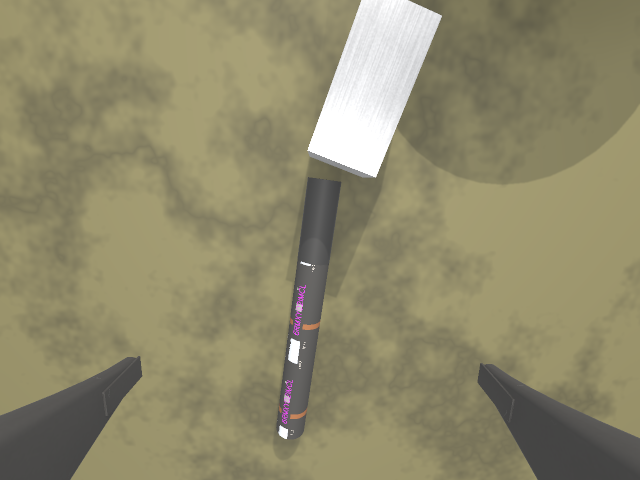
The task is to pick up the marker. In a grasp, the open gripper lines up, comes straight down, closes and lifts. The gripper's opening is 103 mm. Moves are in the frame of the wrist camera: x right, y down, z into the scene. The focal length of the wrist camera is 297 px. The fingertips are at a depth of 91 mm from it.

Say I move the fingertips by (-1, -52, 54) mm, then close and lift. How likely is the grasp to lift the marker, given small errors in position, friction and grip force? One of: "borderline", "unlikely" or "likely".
borderline

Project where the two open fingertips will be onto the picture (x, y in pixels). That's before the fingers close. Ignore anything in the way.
(206, 212) and (418, 217)

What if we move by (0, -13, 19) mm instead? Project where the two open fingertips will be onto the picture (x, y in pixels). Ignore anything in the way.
(172, 309) and (451, 315)

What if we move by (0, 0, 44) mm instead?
(200, 324) and (427, 329)

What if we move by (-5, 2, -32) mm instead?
(18, 447) and (541, 455)

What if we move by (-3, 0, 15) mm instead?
(157, 348) and (446, 353)

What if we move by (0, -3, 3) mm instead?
(146, 353) and (474, 359)
